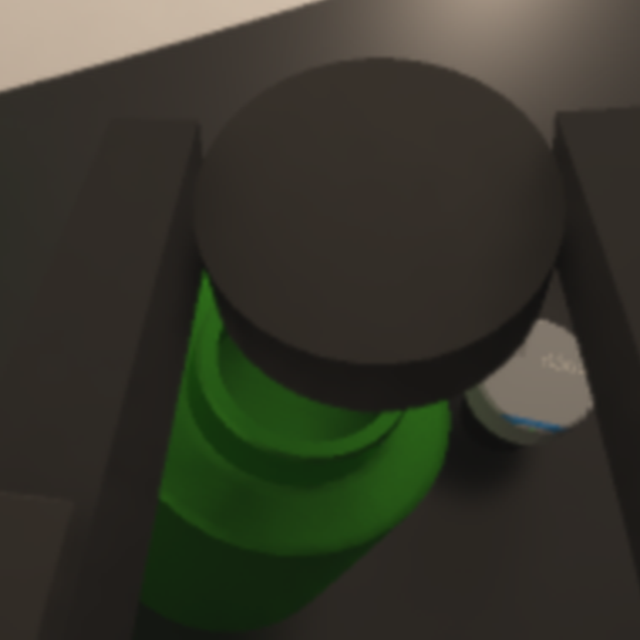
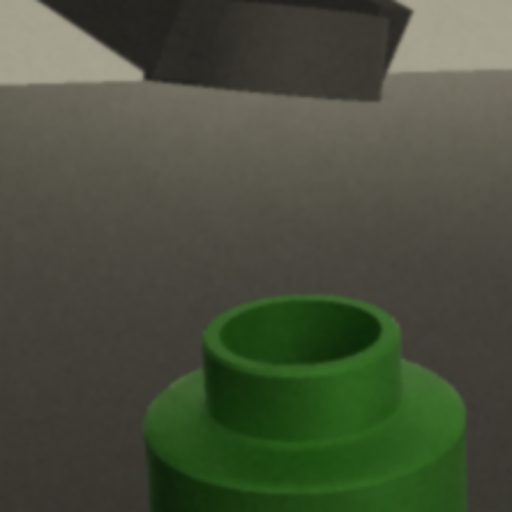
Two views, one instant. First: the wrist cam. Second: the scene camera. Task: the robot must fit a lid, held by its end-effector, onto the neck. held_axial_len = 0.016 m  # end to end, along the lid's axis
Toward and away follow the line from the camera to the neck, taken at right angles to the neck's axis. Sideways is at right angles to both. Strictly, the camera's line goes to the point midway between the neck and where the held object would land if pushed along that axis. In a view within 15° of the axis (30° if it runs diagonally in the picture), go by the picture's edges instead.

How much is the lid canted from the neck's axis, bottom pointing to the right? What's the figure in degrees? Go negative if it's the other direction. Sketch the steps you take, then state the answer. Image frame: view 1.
Bottom at (379, 258)
10 mm back along its center line: (379, 219)
If it were straight, that would be at (401, 217)
The difference has a component of 18.6 px to the left
At about 7.99 px/mm, that's 18.6 / 7.99 = 2.3 mm
Its back end leans asin(2.3 / 10) = 13° that way, so its bottom points to the right
So: 13
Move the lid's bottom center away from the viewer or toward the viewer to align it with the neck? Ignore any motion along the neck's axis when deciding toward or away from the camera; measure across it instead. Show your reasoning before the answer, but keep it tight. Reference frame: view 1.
View 1: bottom at (379, 258), neck at (307, 359)
View 2: bottom at (261, 90), neck at (300, 331)
Let g be the gap along the axis, d the offset away from view 1's camera, and s the offset to the right in view 1
s ≈ 2.3 mm
In view 1 it looks 16.4 mm out along the axis: 0.48 g + 0.88 d - 0.01 s = 16.4
In view 2 it looks 45.0 mm out along the axis: 0.92 g - 0.35 d - 0.18 s = 45.0
Solving: g = 46.8 mm, d = -6.8 mm
So: Away
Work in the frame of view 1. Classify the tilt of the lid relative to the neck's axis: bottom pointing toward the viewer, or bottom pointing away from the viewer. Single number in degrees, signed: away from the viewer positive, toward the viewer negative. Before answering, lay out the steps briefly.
Bottom at (379, 258)
10 mm back along its center line: (379, 219)
If it were straight, that would be at (401, 217)
The difference has a component of 9.1 px toward the viewer
At about 6.23 px/mm, that's 9.1 / 6.23 = 1.5 mm
Its back end leans asin(1.5 / 10) = 9° that way, so its bottom points away from the viewer
So: 9
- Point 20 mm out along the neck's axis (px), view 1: (335, 306)
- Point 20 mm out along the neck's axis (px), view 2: (295, 233)
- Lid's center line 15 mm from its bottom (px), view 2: (269, 10)
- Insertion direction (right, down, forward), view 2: [0.05, 0.95, 0.30]
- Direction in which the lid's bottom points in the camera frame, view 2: [-0.09, 0.99, 0.06]
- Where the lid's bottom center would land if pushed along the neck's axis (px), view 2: (273, 322)
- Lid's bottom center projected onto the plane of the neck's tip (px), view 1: (303, 396)
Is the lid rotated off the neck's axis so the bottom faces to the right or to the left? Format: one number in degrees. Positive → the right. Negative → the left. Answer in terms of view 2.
-8
